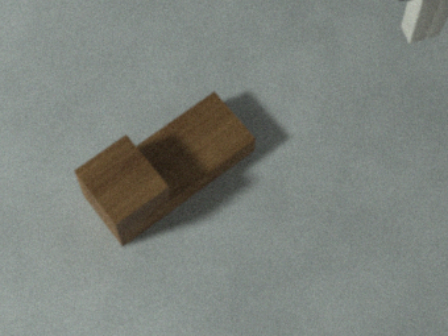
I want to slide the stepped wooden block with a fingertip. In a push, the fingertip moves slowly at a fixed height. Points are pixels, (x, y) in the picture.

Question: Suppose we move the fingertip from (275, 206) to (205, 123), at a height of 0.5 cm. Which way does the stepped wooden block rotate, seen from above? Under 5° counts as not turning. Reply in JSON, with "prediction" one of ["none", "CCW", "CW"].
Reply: {"prediction": "CCW"}
